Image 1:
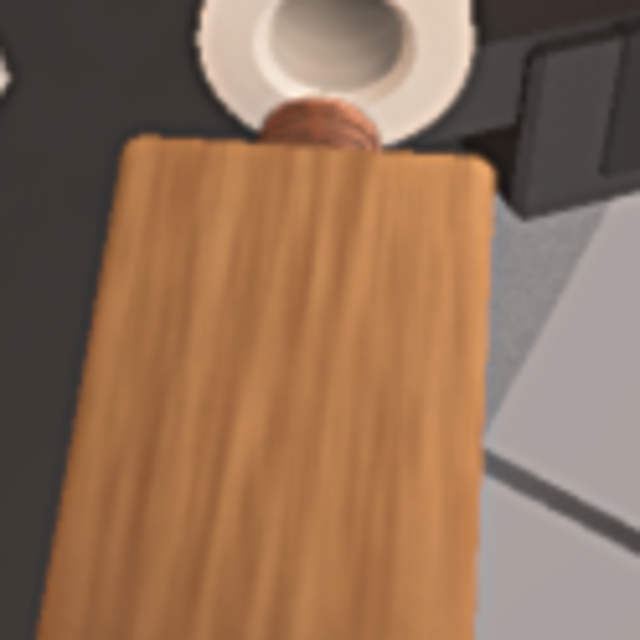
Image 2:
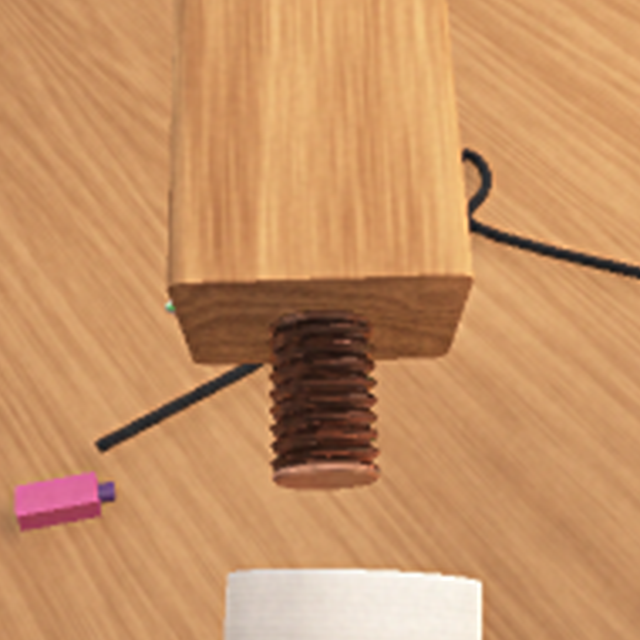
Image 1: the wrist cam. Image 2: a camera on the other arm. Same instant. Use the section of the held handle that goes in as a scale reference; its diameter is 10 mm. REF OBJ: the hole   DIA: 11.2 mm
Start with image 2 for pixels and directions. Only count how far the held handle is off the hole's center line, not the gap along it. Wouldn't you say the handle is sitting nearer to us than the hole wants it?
No

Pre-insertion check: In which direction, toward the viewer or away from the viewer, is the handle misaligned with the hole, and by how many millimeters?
Away from the viewer, 0.8 mm

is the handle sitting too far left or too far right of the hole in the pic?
too far left

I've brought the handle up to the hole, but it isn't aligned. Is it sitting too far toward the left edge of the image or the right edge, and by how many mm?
The left edge, 2.8 mm

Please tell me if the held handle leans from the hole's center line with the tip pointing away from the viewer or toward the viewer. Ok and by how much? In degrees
2° toward
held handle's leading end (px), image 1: (319, 139)
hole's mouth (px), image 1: (334, 46)
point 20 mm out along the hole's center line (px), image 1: (324, 208)
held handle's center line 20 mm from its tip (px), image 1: (299, 331)
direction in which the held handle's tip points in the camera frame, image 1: [0.09, -0.70, 0.71]
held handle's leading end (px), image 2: (326, 481)
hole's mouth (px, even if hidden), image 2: (354, 580)
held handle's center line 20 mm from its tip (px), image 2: (318, 268)
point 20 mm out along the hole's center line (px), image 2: (361, 355)
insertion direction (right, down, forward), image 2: [-0.03, 0.96, -0.26]
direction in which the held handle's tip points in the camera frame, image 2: [0.04, 0.96, -0.29]
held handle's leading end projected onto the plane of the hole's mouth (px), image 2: (322, 579)
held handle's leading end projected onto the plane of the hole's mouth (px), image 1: (323, 73)

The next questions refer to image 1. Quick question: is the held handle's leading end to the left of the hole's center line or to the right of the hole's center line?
left
